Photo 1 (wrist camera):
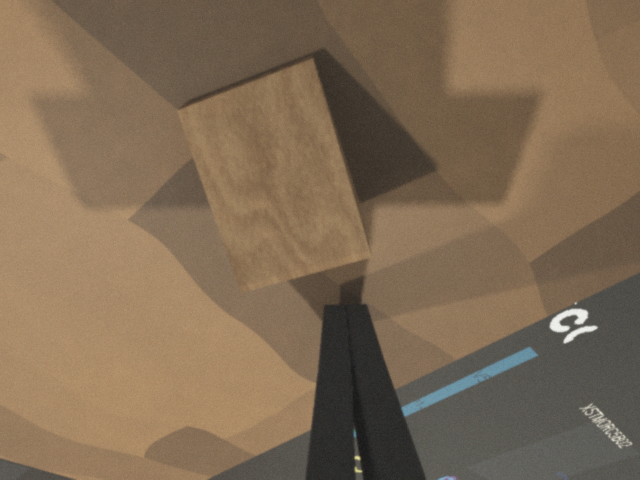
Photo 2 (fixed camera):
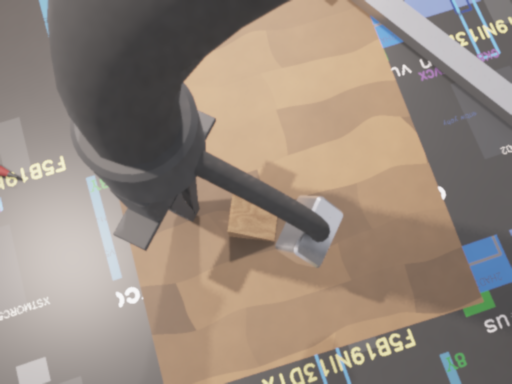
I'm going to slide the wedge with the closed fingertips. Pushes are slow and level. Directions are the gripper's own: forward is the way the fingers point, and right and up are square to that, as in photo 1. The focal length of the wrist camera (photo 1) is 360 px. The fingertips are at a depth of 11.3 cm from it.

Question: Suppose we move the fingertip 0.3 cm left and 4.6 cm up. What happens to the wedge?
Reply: It slides, and turns counterclockwise by about 30° (seen from above).

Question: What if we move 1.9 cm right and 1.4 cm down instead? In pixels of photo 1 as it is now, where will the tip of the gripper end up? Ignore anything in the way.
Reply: (398, 349)
